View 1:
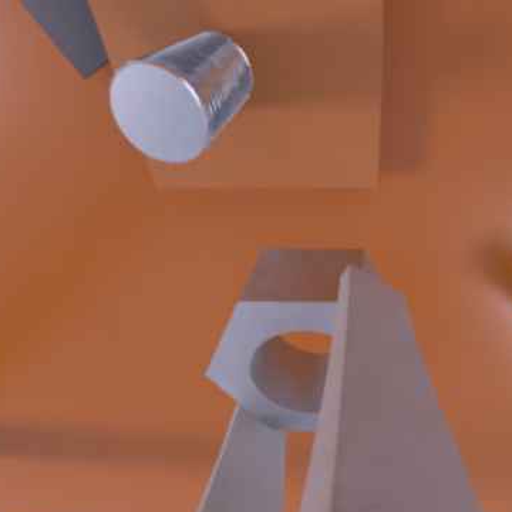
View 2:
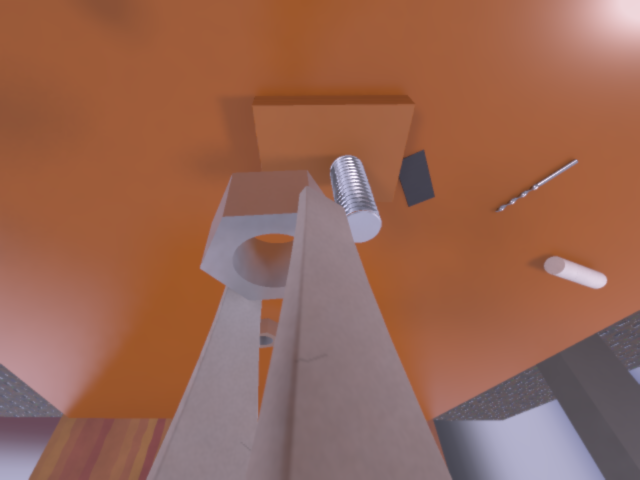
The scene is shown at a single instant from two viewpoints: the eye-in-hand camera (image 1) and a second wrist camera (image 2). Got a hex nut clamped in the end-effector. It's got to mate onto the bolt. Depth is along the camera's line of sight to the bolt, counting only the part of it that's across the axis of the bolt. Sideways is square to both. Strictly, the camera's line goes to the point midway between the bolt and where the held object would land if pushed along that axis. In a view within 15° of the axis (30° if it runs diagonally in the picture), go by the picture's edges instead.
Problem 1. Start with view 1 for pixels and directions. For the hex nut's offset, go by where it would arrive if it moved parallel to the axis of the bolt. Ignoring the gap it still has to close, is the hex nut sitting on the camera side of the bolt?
No
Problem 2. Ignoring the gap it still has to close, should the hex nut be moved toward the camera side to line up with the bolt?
Yes
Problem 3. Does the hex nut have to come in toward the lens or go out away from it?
in
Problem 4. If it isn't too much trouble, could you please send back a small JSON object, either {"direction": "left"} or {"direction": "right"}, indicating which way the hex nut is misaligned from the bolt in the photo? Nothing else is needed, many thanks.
{"direction": "right"}
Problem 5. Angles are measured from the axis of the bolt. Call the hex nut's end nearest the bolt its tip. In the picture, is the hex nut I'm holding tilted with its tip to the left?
No
